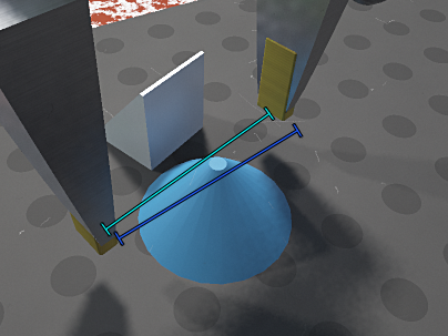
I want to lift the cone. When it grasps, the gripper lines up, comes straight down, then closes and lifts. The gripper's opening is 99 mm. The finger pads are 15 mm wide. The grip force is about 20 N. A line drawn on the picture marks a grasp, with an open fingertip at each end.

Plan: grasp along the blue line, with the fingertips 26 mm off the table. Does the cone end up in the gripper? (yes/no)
no
